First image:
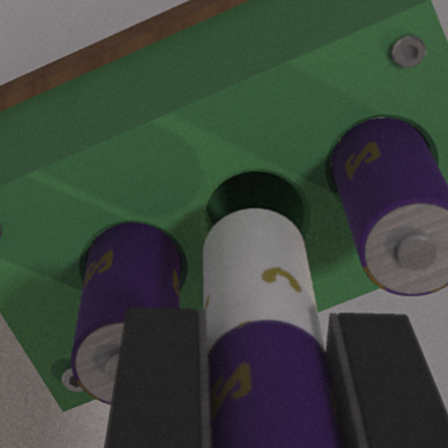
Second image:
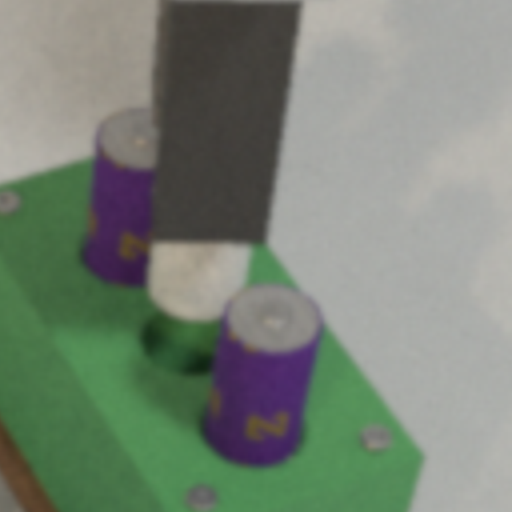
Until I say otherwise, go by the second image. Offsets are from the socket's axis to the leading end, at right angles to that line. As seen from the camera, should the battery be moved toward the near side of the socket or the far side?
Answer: near
